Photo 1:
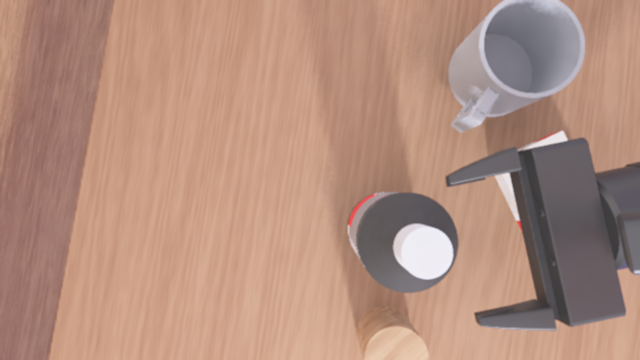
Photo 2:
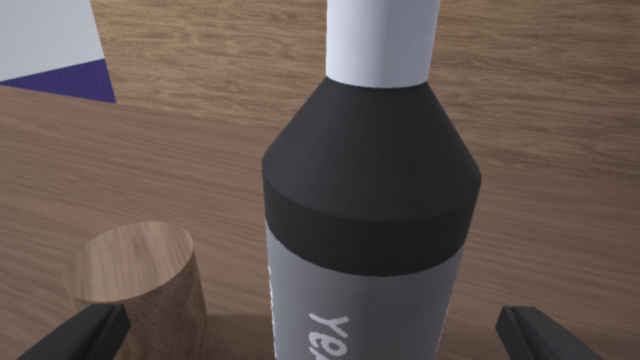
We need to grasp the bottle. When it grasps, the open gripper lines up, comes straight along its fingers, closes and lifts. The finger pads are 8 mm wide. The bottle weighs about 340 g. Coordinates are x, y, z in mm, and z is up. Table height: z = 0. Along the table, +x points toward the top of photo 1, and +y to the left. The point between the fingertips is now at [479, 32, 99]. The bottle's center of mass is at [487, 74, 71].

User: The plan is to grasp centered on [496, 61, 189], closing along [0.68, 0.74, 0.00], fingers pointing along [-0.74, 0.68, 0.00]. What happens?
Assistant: The fingers miss it, and close on air.
